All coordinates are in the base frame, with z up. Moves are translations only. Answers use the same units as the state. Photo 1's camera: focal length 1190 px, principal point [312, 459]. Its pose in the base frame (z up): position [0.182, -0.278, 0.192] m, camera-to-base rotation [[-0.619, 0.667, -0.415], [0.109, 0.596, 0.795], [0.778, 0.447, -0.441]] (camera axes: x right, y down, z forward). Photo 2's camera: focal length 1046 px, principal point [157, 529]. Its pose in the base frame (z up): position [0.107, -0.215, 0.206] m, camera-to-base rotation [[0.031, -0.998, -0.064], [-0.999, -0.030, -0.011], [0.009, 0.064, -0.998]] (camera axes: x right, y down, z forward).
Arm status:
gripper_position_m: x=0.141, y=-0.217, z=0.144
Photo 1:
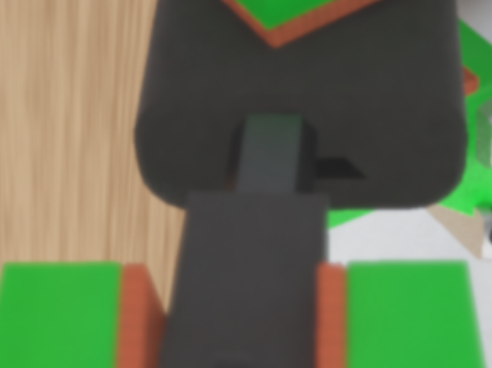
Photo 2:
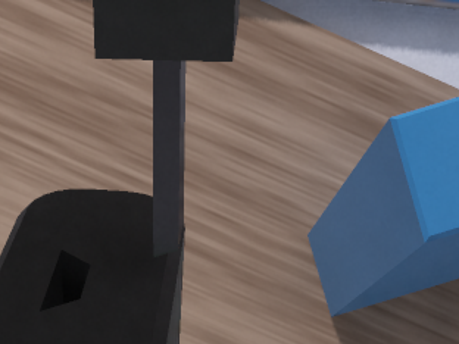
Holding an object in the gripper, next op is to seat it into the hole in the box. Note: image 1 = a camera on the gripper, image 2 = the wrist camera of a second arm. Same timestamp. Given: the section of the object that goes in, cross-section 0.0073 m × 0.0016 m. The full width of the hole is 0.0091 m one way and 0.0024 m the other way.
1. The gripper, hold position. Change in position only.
x=0.000, y=0.000, z=0.000
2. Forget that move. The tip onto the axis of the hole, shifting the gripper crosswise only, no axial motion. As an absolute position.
x=0.139, y=-0.210, z=0.146
